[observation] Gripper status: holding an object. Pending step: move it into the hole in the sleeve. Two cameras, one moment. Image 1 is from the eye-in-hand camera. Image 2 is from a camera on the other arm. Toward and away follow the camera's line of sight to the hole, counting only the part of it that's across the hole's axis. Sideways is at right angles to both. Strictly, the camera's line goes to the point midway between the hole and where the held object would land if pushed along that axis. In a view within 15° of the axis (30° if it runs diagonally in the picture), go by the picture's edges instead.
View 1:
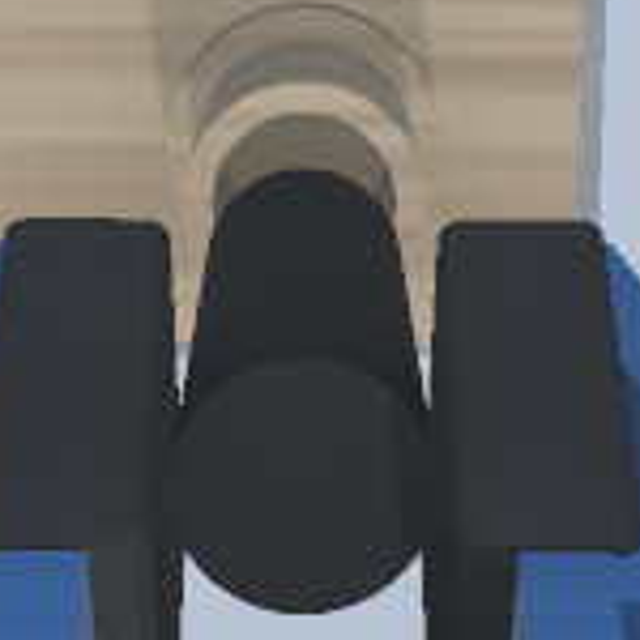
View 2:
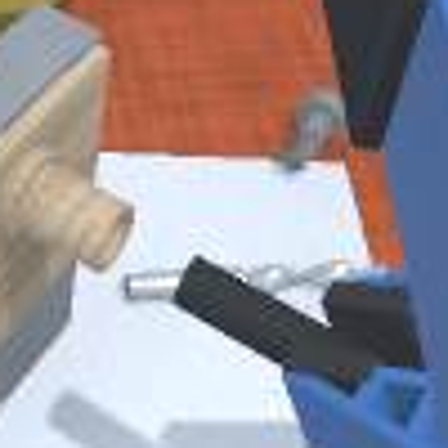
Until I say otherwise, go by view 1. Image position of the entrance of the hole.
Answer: [304, 203]

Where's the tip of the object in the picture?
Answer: [303, 263]

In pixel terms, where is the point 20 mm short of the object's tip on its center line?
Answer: [303, 368]

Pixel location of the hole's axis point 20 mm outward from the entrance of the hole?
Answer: [304, 282]

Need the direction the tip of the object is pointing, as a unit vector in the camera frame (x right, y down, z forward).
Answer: [0.00, -0.27, 0.96]

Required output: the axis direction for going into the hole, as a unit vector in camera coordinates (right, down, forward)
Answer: [0.00, -0.27, 0.96]

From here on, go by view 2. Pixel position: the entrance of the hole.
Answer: [115, 239]

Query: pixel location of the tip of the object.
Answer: [186, 280]

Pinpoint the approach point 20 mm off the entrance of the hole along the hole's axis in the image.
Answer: [204, 289]

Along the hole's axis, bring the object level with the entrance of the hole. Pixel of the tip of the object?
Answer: [115, 240]

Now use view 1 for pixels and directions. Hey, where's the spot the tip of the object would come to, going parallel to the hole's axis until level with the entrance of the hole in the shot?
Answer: [303, 201]

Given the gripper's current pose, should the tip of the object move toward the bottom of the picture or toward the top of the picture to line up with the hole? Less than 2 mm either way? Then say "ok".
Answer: ok
